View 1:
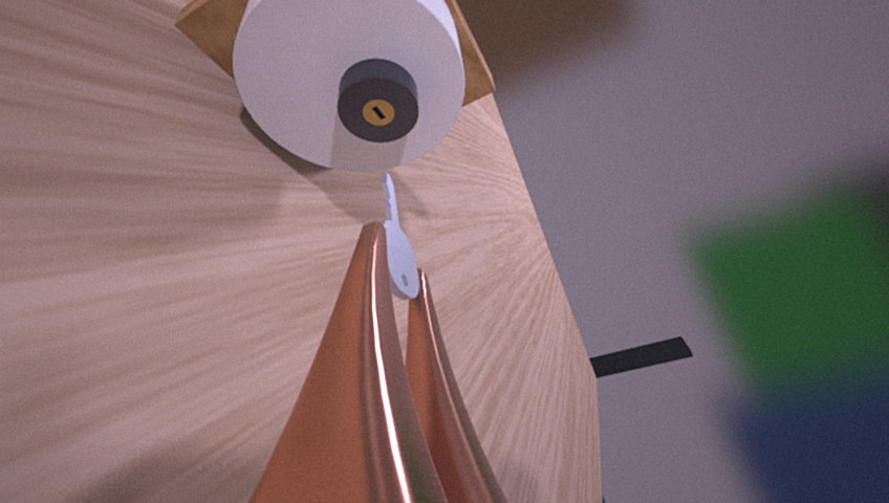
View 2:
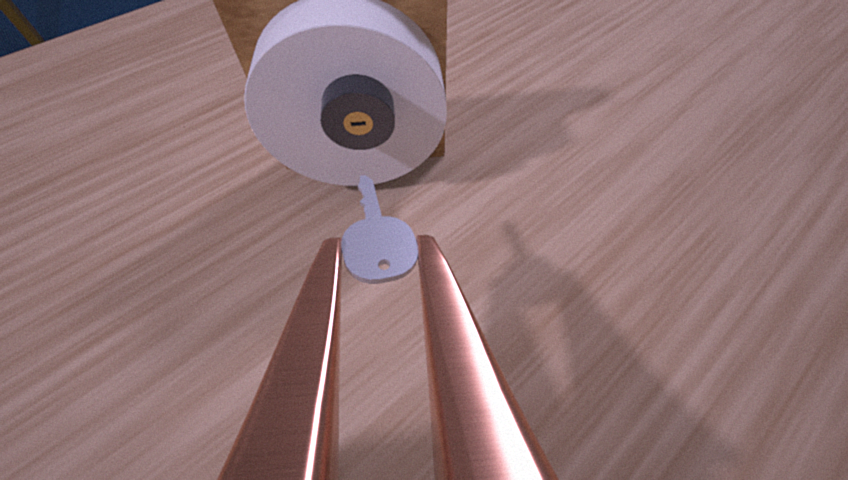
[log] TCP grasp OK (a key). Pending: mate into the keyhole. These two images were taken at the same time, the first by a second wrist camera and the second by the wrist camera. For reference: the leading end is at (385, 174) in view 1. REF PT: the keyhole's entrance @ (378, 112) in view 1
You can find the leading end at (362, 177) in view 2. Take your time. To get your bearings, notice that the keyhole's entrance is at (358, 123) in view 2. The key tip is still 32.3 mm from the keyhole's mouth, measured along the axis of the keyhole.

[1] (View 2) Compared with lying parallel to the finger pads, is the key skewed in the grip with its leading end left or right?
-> Left
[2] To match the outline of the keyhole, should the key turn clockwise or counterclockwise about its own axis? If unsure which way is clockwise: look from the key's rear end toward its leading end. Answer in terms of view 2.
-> Counterclockwise
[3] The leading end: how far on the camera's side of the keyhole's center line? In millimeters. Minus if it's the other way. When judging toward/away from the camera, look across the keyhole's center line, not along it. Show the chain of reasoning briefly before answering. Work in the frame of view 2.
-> View 2: leading end at (362, 177), keyhole at (358, 123)
View 1: leading end at (385, 174), keyhole at (378, 112)
Let g be the gap along the axis, d the offset away from view 2's camera, and s the offset to the right in view 2
s ≈ 1.8 mm
In view 2 it looks 19.5 mm out along the axis: 0.65 g + 0.76 d - 0.01 s = 19.5
In view 1 it looks 2.4 mm across the axis (right is positive): -0.9 d + 0.43 s = 2.4
Solving: g = 32.1 mm, d = -1.8 mm
=> 1.8
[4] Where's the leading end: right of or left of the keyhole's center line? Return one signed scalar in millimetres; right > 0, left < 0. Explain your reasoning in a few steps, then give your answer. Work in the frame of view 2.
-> Leading end at (362, 177), keyhole at (358, 123)
Gap along the axis ≈ 32.3 mm
Pushed straight in, it lands at (362, 120)
Its miss has a component of 4.4 px right
Scale that way ≈ 2.4 px/mm
Offset = 4.4 / 2.4 = 1.8 mm
=> 1.8
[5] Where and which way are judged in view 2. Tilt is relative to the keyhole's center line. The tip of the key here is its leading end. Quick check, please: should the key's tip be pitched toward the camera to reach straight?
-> Yes
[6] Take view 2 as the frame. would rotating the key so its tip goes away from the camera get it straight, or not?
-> no
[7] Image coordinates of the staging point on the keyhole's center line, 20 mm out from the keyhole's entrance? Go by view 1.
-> (378, 148)
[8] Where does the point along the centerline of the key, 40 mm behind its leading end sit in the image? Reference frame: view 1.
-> (400, 280)
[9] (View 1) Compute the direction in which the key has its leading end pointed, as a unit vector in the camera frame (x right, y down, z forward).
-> [-0.18, -0.88, 0.44]
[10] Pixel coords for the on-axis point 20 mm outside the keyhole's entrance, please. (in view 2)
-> (358, 157)
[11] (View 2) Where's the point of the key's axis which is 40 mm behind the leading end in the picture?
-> (384, 265)
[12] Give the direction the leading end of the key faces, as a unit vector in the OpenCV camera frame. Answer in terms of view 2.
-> [-0.26, -0.78, 0.57]
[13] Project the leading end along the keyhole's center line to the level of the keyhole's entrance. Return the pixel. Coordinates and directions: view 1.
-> (384, 115)
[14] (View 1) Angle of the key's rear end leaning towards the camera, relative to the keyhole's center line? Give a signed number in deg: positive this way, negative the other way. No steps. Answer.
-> -8
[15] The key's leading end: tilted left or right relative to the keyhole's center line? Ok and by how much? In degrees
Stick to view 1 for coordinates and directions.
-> Left, 6 degrees
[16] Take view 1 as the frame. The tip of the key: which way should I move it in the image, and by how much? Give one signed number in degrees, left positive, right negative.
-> -6°
